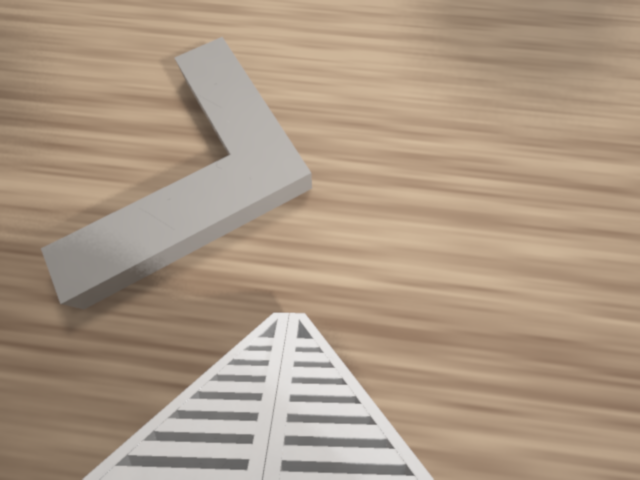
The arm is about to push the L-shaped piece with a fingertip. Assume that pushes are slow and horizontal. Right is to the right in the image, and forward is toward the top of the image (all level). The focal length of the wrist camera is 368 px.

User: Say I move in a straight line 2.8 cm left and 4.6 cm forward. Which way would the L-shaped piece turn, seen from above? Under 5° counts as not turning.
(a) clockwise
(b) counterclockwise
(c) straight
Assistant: c

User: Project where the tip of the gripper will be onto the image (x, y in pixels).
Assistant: [208, 185]

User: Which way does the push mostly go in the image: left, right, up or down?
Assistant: up

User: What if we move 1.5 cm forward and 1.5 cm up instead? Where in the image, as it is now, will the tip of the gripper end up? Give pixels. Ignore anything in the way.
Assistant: [286, 266]

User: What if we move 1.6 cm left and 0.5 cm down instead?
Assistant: [237, 330]

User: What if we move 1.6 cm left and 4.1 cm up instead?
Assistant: [180, 308]
